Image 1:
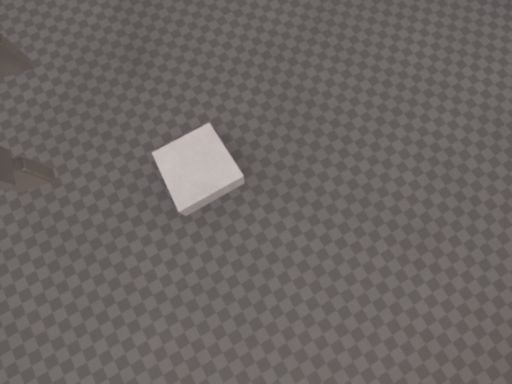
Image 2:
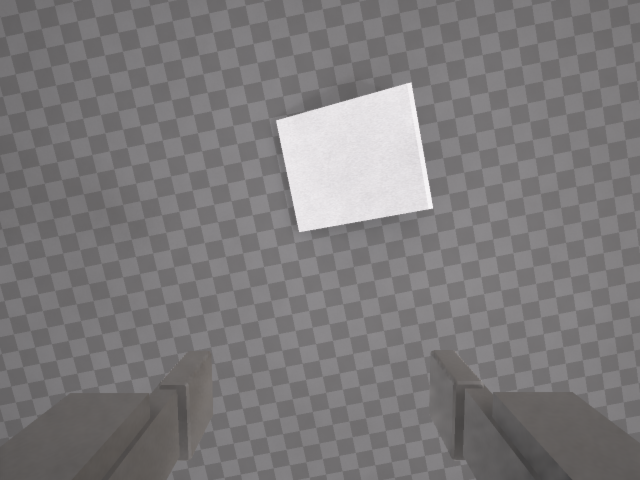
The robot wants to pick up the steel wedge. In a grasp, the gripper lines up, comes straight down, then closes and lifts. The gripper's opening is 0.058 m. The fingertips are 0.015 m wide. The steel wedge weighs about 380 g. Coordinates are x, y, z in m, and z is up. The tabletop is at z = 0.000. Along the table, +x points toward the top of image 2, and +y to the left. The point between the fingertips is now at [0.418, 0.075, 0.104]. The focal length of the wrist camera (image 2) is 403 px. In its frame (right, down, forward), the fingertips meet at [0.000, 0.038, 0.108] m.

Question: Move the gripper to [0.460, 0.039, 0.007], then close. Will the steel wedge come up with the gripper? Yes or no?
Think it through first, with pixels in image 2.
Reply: Open fingertips: [333, 212] and [449, 212]
Their height above the table: 0.007 m
Way in: a finger hits the steel wedge at [332, 195].
Answer: No

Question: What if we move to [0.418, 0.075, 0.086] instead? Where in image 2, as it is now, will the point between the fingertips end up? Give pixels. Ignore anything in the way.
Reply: [320, 354]
